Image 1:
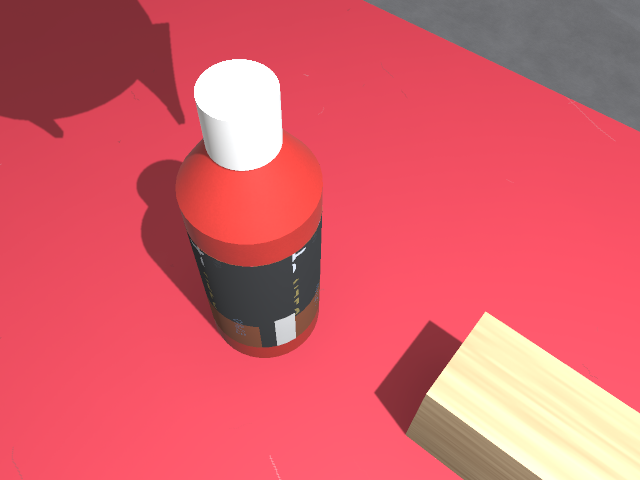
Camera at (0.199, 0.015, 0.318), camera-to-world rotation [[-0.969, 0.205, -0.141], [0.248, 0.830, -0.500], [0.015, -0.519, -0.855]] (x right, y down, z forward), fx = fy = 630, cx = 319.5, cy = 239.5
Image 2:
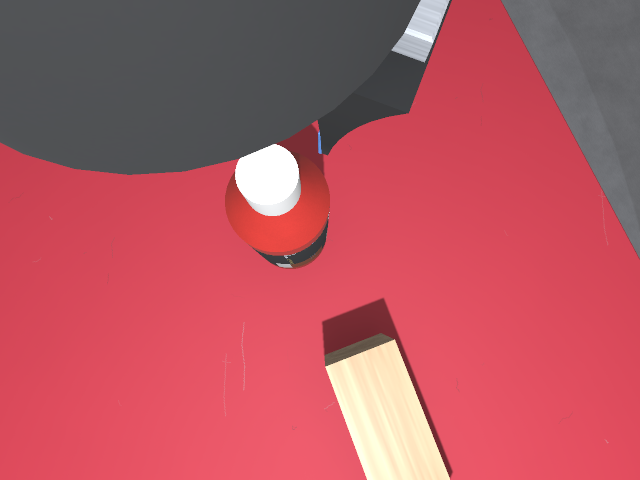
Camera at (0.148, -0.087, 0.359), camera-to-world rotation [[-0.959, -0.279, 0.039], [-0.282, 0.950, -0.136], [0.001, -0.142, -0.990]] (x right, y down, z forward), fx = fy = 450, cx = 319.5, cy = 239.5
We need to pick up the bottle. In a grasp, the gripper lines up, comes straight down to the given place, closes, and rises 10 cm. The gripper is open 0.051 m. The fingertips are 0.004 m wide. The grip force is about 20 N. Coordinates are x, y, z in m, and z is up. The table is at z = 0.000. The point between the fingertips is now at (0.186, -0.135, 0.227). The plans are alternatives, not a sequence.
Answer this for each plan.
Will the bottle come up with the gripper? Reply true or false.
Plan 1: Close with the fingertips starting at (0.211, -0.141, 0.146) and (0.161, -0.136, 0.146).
true
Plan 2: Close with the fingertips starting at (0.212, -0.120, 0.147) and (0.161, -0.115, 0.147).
false
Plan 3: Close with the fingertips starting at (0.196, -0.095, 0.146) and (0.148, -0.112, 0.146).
false
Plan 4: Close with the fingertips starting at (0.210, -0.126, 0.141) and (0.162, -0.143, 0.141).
true
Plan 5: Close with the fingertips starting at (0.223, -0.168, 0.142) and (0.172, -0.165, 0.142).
false
